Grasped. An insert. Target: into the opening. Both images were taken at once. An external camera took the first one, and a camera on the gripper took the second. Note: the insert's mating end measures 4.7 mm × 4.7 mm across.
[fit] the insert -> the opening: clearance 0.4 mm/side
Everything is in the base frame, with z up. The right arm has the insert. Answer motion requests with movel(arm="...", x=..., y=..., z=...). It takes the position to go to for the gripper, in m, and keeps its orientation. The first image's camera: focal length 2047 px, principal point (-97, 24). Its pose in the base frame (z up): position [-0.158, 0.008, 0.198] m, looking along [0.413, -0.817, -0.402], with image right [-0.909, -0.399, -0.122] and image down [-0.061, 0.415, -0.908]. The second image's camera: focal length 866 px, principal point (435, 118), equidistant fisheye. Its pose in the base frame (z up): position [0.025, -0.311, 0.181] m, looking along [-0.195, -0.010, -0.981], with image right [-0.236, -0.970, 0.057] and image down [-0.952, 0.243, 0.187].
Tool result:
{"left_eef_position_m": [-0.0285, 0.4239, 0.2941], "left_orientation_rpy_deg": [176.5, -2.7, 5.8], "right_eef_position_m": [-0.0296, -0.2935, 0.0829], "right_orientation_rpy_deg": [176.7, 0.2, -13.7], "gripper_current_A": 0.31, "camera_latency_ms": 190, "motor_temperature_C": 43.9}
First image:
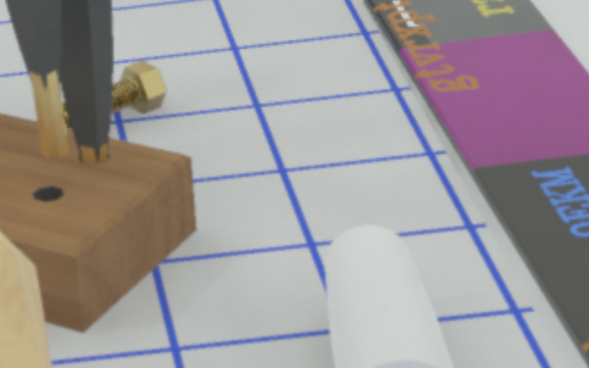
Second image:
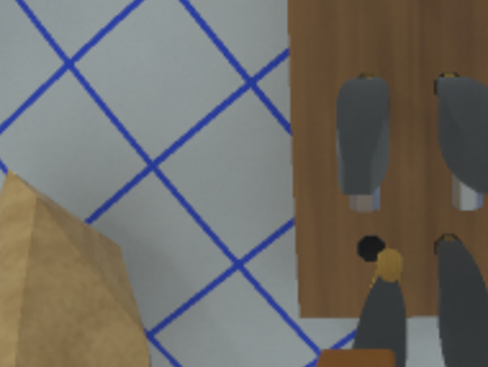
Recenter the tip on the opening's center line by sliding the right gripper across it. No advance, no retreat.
movel(arm="right", x=-0.0288, y=-0.2900, z=0.0829)
